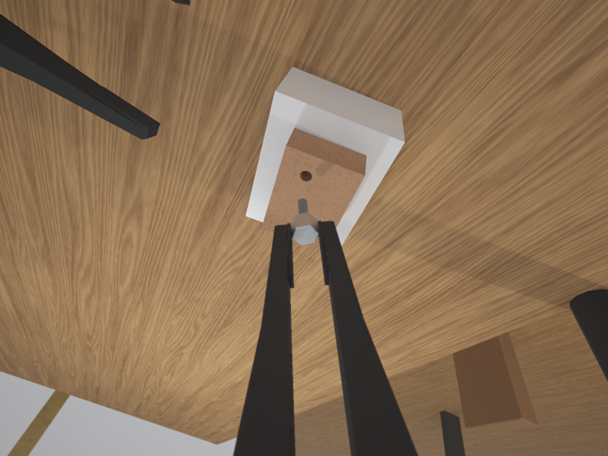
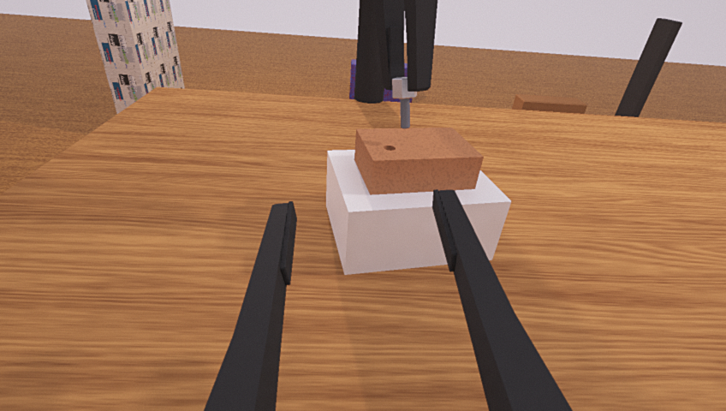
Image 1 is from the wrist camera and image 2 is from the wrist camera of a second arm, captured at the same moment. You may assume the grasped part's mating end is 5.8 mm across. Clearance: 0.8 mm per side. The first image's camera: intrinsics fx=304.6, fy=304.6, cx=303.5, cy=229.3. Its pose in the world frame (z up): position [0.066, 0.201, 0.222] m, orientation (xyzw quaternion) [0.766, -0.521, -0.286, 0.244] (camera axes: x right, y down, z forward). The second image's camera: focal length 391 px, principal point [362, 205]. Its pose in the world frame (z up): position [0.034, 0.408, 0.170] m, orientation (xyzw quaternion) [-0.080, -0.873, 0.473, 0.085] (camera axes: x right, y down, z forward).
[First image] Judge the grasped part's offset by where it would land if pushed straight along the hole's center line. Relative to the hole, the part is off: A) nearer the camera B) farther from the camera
B

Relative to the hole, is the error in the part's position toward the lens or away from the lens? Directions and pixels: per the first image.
Away from the lens

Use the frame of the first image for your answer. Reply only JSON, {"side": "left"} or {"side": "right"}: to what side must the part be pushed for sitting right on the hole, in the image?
{"side": "left"}

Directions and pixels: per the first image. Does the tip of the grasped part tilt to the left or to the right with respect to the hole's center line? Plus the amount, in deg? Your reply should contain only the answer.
left, 13°

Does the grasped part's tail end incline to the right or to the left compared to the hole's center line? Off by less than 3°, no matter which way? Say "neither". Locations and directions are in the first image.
right

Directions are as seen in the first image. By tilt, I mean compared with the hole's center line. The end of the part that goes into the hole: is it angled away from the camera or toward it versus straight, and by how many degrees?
Away from the camera, 4°
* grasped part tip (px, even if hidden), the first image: [302, 201]
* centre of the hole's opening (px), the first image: [305, 176]
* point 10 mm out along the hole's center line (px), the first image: [302, 185]
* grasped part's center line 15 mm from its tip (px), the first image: [303, 218]
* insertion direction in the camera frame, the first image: [0.18, -0.67, 0.72]
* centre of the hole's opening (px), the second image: [389, 147]
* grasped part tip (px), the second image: [405, 128]
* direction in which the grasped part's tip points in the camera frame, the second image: [0.06, 0.93, 0.36]
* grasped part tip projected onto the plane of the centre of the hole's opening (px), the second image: [403, 145]
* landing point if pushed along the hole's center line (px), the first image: [306, 190]
